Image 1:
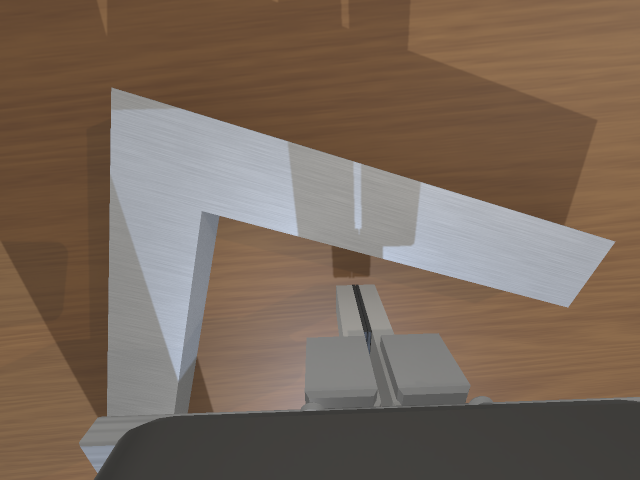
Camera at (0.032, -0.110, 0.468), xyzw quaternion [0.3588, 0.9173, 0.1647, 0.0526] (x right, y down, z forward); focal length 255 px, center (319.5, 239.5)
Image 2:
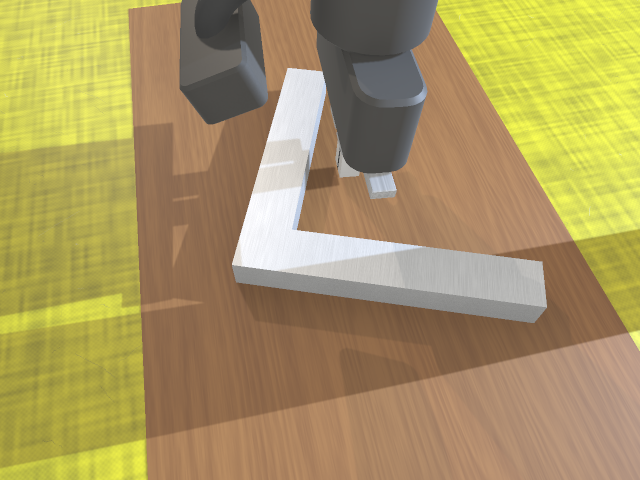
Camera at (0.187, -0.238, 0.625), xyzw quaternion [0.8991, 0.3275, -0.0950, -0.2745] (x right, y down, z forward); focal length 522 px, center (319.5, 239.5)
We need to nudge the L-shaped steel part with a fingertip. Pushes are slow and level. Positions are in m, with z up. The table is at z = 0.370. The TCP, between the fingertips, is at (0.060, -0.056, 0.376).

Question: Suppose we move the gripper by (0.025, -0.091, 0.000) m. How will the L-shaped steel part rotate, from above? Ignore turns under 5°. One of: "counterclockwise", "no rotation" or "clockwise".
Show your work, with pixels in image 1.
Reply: The push goes from (354, 296) to (129, 172).
In image 1, it goes mostly left.
The center of mass is at (264, 278). Projected to the push's height, it's at (266, 273).
The push's line passes above the center of mass.
Pushing left, above the center of mass, turns it counterclockwise.
Answer: counterclockwise
